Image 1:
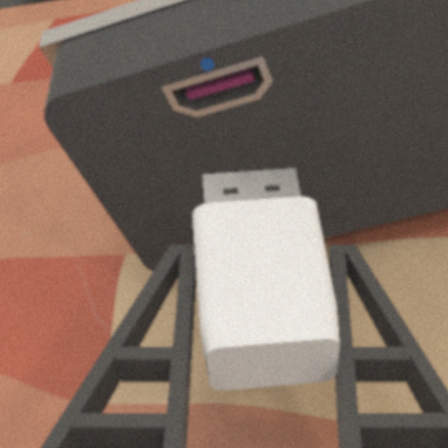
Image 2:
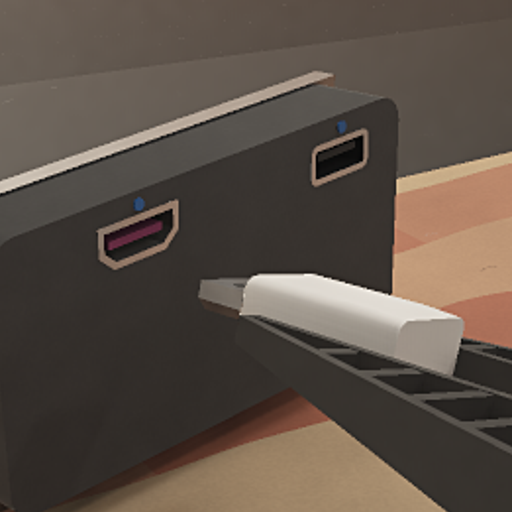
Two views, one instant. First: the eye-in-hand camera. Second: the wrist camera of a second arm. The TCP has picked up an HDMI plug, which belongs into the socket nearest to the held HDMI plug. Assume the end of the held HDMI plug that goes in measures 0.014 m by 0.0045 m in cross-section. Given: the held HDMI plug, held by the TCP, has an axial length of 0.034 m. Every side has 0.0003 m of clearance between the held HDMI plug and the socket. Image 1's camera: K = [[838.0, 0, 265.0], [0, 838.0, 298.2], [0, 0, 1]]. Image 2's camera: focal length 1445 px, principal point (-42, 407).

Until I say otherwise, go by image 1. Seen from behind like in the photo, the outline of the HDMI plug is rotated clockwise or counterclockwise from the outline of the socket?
clockwise
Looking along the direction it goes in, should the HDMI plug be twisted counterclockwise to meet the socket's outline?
Yes.
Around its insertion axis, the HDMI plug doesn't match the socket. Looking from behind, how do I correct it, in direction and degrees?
Counter-clockwise by 18°
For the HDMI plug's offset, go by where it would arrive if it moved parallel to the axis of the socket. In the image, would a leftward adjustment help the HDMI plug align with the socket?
Yes
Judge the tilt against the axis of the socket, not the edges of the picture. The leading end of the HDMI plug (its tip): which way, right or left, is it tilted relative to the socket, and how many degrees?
Left, 4°
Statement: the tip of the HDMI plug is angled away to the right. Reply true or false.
false
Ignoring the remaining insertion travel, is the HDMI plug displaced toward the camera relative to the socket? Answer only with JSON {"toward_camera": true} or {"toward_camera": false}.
{"toward_camera": false}
